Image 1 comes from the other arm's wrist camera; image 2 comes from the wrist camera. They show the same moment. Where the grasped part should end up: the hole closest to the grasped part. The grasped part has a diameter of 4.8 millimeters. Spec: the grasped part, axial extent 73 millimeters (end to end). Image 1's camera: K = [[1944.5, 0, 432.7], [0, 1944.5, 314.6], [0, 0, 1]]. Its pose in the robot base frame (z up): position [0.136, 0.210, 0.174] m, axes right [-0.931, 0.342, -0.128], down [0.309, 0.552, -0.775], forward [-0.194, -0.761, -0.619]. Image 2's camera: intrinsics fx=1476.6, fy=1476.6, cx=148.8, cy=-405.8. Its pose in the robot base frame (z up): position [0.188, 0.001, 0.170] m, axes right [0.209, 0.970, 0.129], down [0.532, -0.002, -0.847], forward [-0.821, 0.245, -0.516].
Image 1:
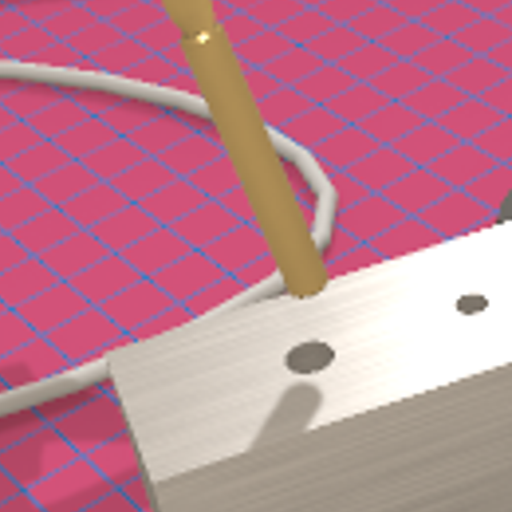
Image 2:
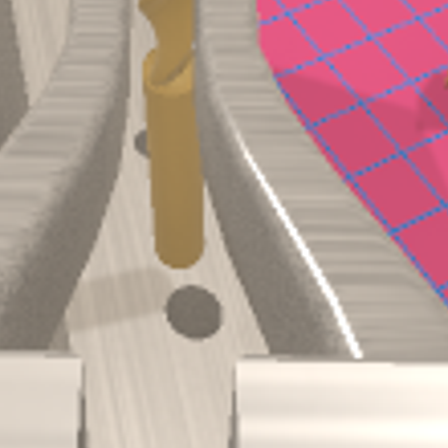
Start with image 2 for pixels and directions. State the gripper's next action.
Tilt the grasped part's upper end 7 degrees to the right and 12 degrees away from the viewer, pivoting on its lower end. Shift the grasped part 3 mm to the right and 1 mm toward the viewer. Then push it straight in.
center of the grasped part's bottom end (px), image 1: [310, 288]
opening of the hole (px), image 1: [309, 357]
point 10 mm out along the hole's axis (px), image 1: [294, 288]
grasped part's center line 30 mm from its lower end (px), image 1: [208, 52]
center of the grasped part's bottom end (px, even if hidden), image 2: [179, 246]
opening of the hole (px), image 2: [194, 312]
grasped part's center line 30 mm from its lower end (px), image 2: [171, 83]
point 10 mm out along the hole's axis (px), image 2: [209, 249]
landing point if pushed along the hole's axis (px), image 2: [168, 294]
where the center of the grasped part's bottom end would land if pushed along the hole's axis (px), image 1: [321, 341]
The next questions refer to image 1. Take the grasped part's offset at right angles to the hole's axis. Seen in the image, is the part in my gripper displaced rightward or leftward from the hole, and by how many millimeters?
Rightward, 2 mm
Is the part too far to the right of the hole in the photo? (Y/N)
Y
